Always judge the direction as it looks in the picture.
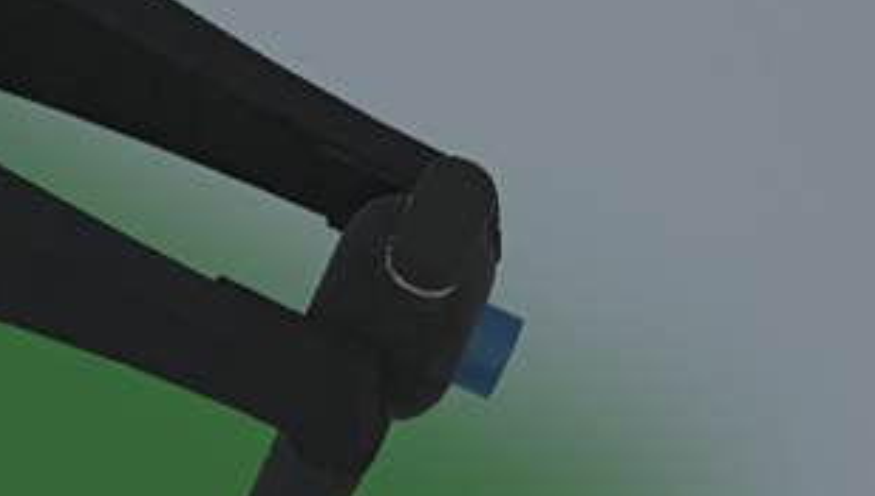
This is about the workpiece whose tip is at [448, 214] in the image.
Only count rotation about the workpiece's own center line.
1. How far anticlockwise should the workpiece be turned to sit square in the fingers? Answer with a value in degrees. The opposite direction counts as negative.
-11
